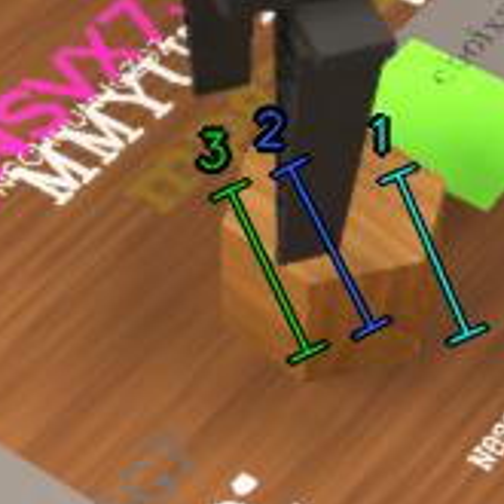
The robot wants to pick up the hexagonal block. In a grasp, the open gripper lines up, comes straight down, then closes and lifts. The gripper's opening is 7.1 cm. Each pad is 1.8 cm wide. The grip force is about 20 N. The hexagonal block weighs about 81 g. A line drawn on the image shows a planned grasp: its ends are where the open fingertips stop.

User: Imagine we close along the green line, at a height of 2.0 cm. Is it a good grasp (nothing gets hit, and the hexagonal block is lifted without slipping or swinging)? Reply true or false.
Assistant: true
